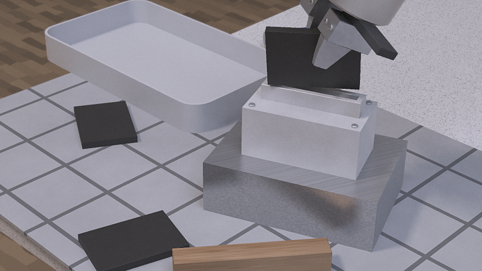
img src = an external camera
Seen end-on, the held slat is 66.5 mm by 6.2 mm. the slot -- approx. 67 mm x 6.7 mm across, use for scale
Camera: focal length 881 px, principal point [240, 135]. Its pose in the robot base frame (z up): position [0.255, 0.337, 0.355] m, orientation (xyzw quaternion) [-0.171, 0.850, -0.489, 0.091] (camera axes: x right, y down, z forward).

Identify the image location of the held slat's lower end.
[313, 84]
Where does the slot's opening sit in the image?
[313, 89]
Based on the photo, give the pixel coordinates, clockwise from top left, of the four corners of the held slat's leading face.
[268, 79], [360, 84], [359, 89], [267, 84]
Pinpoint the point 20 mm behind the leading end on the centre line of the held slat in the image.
[313, 62]
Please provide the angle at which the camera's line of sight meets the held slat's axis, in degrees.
52
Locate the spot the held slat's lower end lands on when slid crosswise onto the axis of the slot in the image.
[313, 84]
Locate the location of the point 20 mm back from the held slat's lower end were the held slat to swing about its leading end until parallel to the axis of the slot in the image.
[315, 59]
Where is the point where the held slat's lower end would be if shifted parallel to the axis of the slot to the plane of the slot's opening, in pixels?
[313, 89]
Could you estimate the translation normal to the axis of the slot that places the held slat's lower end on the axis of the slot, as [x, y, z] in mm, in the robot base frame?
[-0.1, 0.1, 0.0]
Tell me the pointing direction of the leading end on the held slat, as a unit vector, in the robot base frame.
[0.00, -0.21, -0.98]
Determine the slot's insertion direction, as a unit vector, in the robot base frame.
[0.00, 0.00, -1.00]
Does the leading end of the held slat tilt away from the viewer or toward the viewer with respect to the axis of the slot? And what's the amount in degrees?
11° away
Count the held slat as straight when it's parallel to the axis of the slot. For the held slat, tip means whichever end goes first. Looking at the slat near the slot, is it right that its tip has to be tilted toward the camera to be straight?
Yes
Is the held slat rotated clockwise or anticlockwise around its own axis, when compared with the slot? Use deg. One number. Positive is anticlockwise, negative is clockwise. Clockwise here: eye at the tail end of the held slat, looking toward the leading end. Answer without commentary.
12
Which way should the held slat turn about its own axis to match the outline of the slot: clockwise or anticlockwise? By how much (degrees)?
12° clockwise
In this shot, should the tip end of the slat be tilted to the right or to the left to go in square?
It should be tilted to the left.
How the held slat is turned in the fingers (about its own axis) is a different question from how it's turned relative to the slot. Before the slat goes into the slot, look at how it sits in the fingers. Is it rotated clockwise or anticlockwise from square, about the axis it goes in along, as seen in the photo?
It's rotated clockwise from square.
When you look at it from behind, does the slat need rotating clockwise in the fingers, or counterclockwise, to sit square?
counterclockwise
